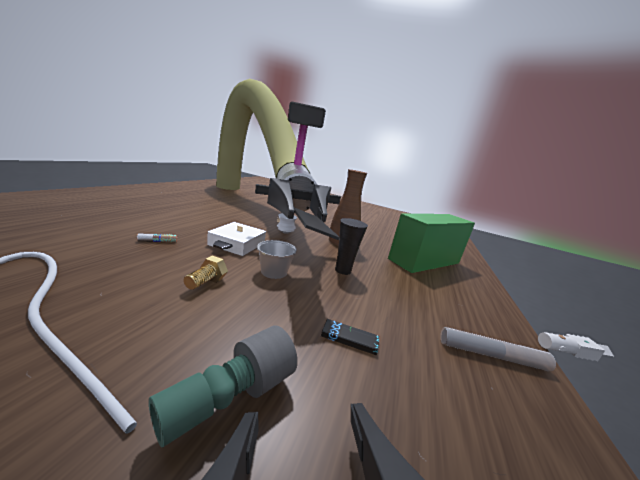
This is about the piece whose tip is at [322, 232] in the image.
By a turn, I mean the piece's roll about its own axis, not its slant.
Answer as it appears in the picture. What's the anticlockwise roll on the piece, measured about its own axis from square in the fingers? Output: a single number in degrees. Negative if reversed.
-15

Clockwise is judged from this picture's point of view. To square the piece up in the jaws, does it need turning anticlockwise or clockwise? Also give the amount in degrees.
anticlockwise, 15 degrees

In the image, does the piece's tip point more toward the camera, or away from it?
toward
